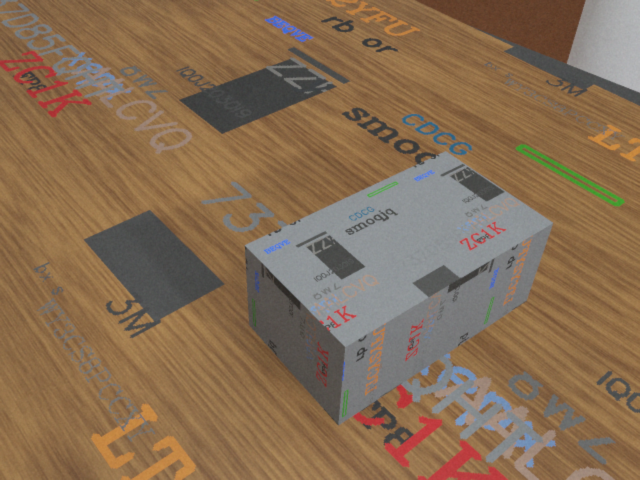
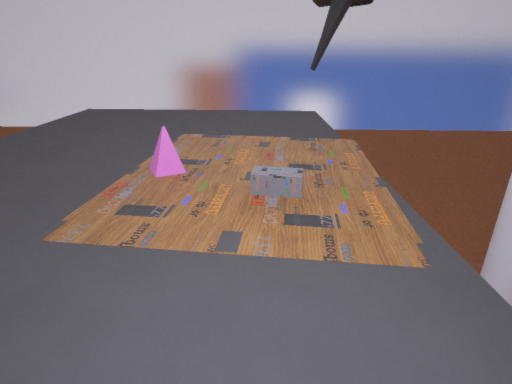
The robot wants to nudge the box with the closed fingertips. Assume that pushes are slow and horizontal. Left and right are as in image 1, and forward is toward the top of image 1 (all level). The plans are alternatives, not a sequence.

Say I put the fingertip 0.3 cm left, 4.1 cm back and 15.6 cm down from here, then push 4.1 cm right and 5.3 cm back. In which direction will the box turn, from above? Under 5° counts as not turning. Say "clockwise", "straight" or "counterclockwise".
clockwise

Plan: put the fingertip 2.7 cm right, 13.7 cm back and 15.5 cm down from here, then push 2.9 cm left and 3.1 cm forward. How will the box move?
It slides, and turns clockwise by about 40° (seen from above).

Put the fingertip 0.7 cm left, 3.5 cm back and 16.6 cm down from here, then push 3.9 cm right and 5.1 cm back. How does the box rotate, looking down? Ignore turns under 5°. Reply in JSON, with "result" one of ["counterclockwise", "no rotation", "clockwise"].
{"result": "clockwise"}

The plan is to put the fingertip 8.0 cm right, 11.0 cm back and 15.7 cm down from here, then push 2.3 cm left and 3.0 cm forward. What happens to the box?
It slides, and turns counterclockwise by about 15° (seen from above).

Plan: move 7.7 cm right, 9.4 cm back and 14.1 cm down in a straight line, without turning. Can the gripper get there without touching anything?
Yes

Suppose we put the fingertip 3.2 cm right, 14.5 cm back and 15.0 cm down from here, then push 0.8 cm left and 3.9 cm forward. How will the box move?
It slides along with almost no turn.

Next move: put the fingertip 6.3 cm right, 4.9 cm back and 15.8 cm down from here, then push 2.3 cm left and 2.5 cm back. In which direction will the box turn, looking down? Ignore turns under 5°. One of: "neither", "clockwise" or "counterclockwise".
neither

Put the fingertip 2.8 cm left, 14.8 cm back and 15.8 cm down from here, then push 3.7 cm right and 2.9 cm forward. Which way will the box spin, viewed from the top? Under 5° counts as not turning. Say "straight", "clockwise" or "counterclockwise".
counterclockwise

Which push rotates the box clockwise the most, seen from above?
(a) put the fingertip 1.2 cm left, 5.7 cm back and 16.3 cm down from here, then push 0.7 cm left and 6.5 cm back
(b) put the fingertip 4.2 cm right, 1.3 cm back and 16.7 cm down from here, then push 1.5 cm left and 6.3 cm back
(b)

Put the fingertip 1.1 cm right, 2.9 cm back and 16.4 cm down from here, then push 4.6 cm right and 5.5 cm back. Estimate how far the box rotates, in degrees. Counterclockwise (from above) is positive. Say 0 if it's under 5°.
-37
